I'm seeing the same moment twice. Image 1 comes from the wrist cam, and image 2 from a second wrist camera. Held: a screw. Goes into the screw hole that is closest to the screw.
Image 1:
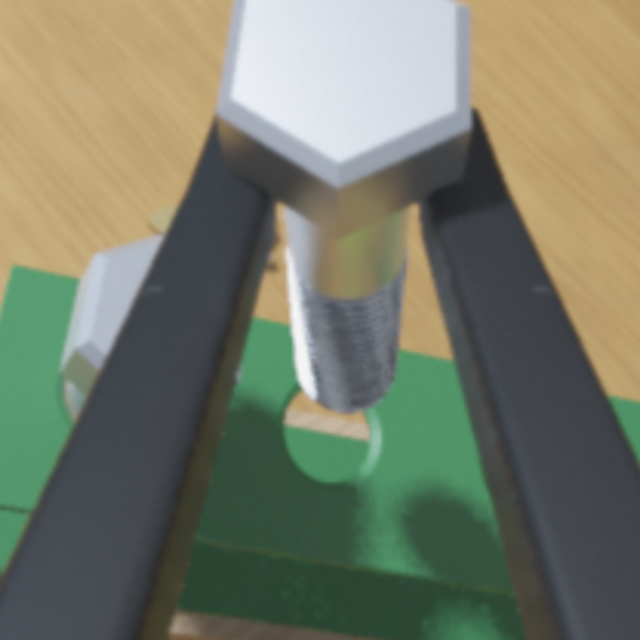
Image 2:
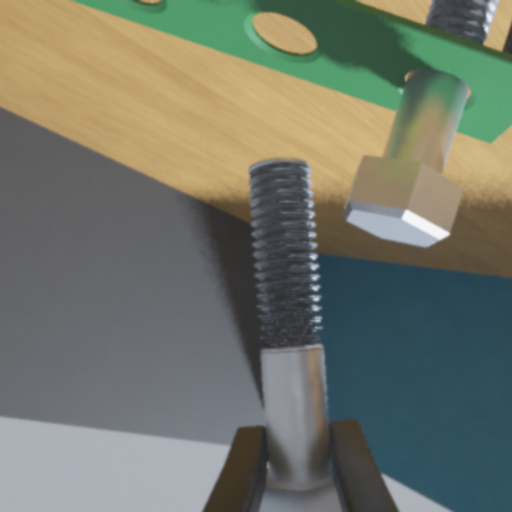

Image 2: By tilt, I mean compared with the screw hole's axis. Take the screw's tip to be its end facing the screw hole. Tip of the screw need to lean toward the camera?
Yes
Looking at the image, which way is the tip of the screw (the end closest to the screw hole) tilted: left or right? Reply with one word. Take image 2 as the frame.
left
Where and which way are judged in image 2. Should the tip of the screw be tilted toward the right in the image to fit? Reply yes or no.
yes
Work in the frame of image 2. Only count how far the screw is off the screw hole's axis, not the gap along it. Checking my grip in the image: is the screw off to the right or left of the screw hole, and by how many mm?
Right, 10.7 mm
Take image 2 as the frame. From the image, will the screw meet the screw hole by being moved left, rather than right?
Yes
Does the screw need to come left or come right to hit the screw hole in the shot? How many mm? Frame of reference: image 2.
Left, 10.7 mm
